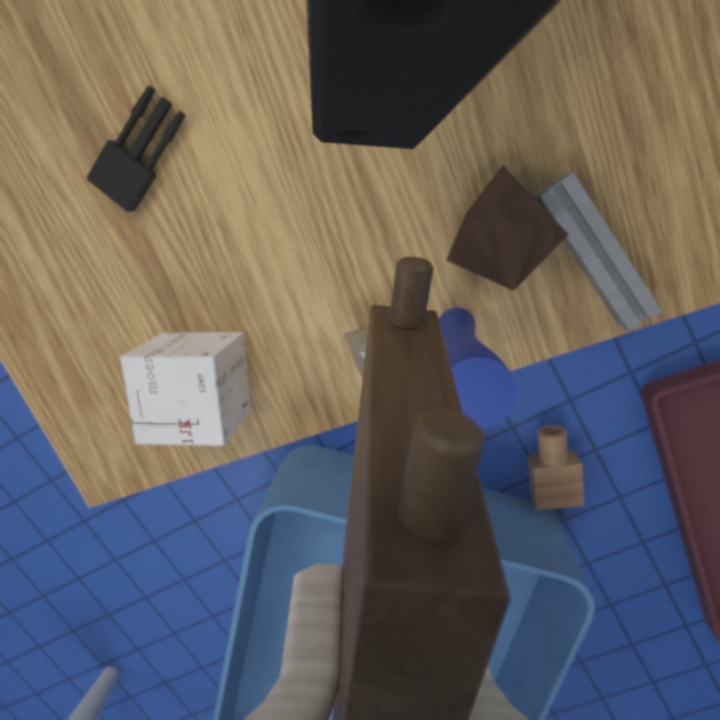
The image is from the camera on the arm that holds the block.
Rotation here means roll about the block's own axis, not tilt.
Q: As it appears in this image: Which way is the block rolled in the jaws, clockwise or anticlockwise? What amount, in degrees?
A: Clockwise, 1.2°

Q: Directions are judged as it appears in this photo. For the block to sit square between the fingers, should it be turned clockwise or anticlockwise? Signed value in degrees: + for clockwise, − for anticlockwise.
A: -1.2

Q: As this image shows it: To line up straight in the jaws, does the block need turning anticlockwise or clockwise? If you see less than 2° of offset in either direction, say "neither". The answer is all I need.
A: neither
